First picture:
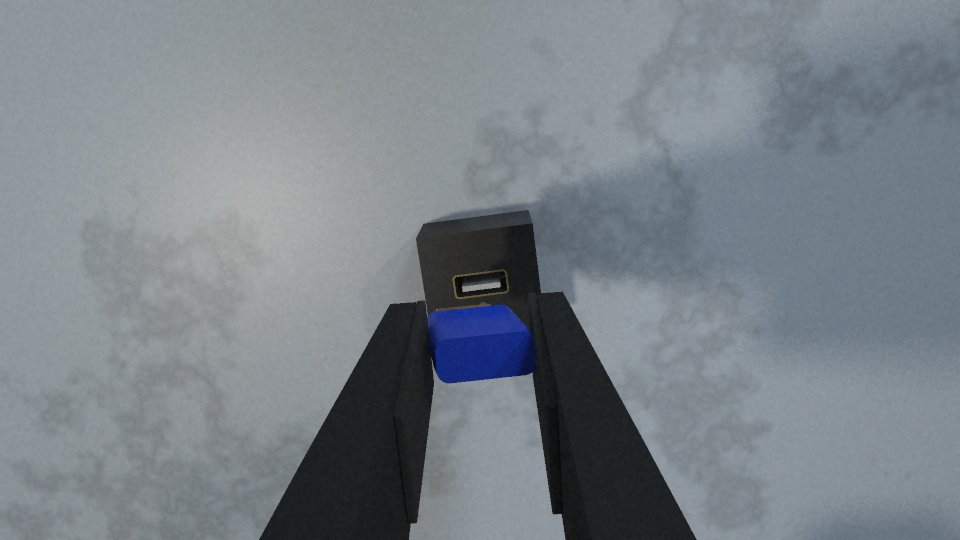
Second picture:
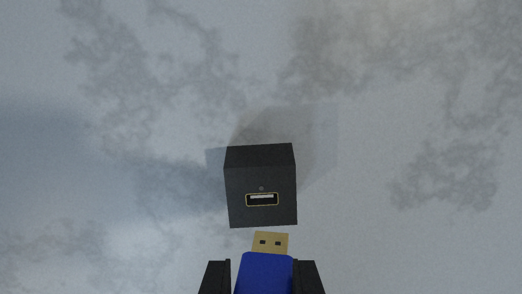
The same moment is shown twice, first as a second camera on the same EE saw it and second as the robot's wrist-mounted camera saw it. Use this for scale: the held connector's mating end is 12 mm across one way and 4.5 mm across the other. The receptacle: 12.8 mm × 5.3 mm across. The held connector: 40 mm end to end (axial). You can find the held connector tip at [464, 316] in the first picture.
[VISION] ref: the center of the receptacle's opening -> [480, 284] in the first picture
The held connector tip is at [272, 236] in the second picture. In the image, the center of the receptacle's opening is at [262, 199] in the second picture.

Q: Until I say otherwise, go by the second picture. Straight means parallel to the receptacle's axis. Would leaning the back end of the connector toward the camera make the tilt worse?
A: No
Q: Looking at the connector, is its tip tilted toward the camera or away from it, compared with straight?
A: toward
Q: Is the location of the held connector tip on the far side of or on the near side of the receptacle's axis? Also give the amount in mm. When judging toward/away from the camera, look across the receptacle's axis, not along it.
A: 0.3 mm to the near side
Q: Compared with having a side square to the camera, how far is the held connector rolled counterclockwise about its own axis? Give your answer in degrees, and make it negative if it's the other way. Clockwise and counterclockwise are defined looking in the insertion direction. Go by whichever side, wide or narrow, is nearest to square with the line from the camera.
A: 6.3
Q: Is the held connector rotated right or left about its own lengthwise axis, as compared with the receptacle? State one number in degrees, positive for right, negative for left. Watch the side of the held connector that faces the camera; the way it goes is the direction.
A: 3.4
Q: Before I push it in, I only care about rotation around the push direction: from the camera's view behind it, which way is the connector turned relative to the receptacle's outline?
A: Clockwise
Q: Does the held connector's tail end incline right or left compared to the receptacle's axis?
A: left
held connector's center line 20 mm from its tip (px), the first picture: [473, 334]
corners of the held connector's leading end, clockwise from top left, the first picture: [435, 308], [490, 303], [492, 323], [437, 329]
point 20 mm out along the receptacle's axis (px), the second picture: [262, 228]
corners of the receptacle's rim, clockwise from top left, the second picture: [246, 194], [277, 192], [277, 203], [247, 205]
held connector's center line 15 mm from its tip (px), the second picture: [267, 267]
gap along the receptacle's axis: 25.5 mm
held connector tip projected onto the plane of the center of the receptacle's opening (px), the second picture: [270, 198]
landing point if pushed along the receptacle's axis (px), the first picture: [467, 286]
